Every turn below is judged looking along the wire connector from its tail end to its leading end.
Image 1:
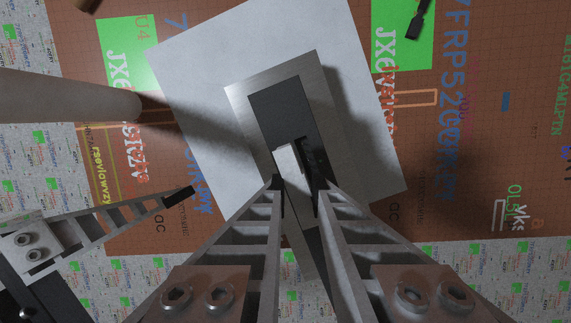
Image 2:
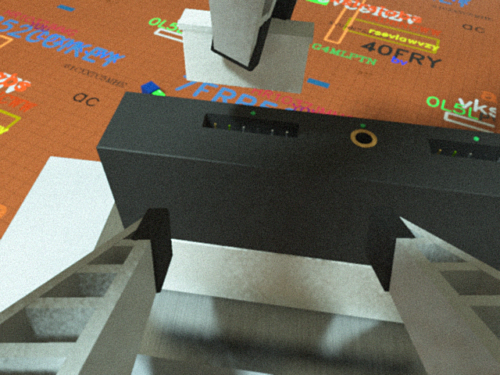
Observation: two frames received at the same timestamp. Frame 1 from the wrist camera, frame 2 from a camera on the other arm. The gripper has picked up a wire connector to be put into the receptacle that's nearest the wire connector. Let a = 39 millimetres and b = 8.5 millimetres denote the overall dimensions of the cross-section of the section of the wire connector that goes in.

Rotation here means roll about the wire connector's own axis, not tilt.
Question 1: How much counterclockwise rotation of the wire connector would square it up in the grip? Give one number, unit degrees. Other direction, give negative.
-20
